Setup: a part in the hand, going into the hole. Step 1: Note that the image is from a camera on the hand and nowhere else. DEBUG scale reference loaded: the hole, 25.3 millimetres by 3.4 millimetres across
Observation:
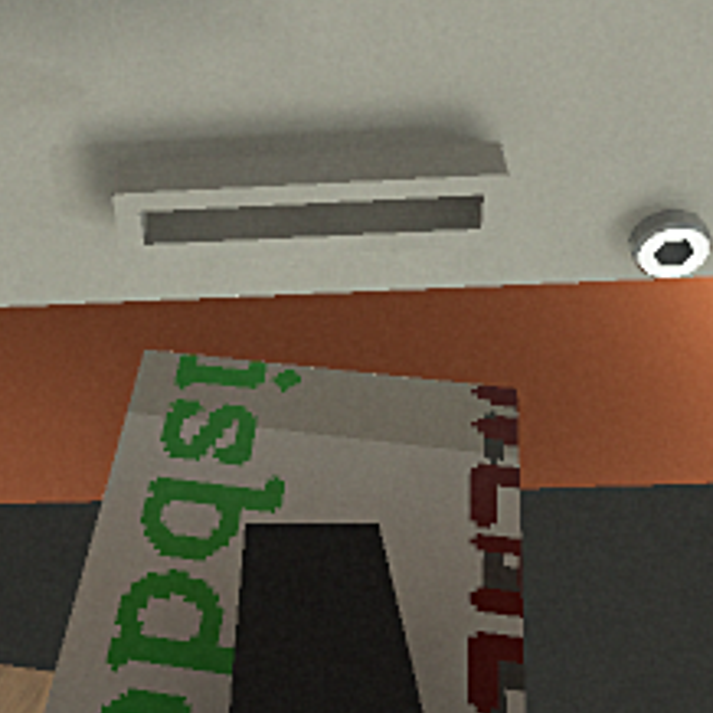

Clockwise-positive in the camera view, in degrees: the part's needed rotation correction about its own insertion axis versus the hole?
-2°

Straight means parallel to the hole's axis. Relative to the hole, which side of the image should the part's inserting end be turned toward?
Left

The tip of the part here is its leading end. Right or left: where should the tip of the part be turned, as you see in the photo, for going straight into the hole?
left
